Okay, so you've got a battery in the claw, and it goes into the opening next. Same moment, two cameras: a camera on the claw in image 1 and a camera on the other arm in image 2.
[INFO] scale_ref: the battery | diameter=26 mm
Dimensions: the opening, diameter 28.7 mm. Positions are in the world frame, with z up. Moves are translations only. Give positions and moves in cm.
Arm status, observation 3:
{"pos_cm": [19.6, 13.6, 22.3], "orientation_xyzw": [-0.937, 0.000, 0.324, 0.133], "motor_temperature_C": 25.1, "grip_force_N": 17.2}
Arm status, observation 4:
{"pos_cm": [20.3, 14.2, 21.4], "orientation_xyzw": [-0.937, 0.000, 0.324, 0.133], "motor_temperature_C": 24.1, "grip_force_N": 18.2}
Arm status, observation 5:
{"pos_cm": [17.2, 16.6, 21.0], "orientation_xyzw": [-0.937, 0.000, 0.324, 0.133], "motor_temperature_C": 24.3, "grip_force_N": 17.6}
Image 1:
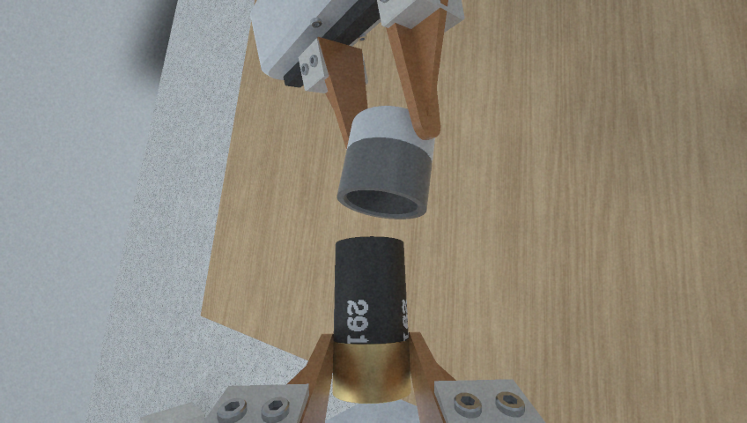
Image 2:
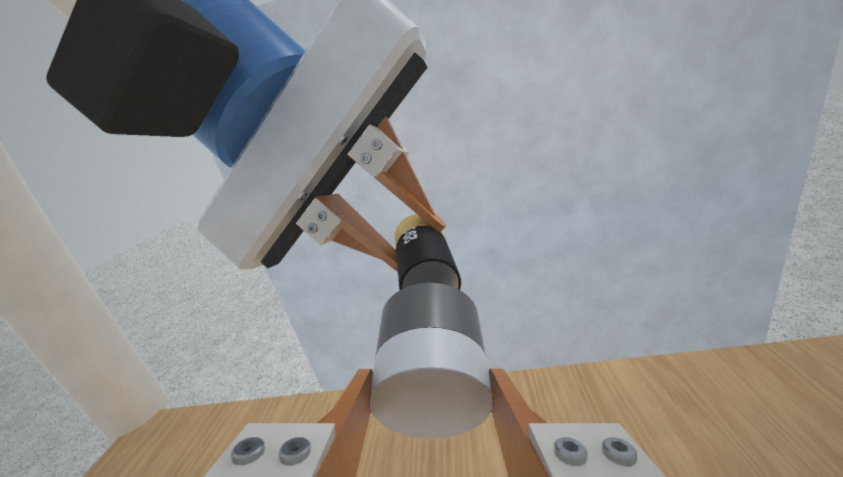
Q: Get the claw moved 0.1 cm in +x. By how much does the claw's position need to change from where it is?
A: [0.1, 0.0, 0.0]
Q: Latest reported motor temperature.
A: 24.3 C
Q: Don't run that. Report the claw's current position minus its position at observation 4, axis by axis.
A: [-3.1, 2.4, -0.4]
